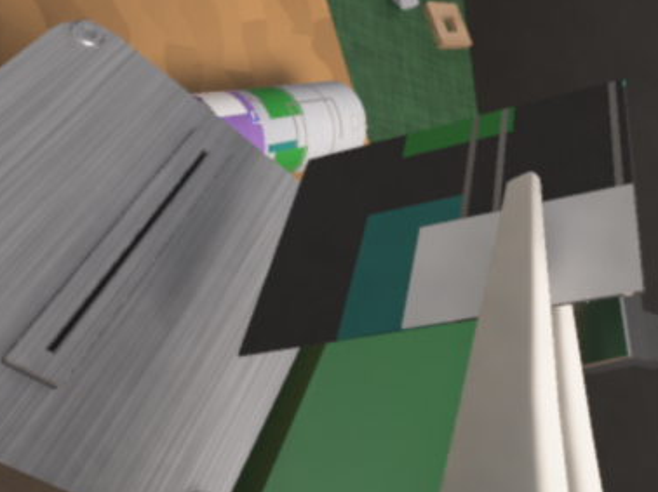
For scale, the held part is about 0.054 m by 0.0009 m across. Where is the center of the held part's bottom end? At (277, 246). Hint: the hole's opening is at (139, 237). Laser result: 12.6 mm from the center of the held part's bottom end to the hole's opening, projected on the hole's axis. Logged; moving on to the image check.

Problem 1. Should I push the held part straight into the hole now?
No. Swing the held part's rear end 13° toward the top of the picture and 13° nearer to the camera, pivoting on its tip. Roll it 7° clockwise, as seen from its rear end. Move the held part 17 mm toward the top of the picture and 19 mm nearer to the camera. Then guide it straight in.
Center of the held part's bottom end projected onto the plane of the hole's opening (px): (248, 260)
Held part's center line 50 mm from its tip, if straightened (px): (422, 175)
